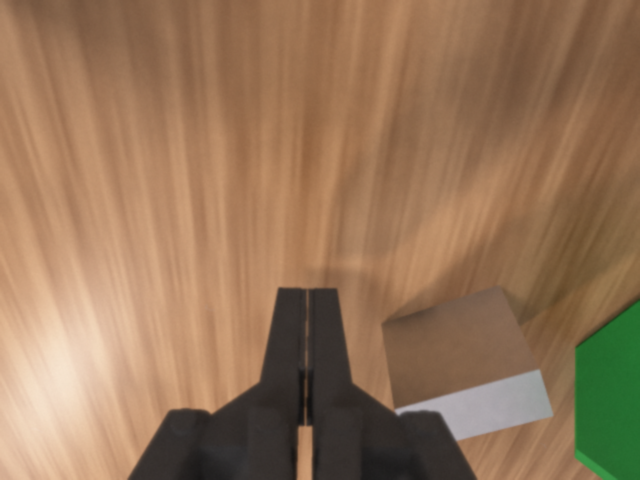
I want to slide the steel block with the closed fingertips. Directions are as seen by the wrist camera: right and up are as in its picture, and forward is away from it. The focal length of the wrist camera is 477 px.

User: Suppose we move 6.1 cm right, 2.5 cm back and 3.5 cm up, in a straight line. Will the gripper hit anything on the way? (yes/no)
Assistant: no
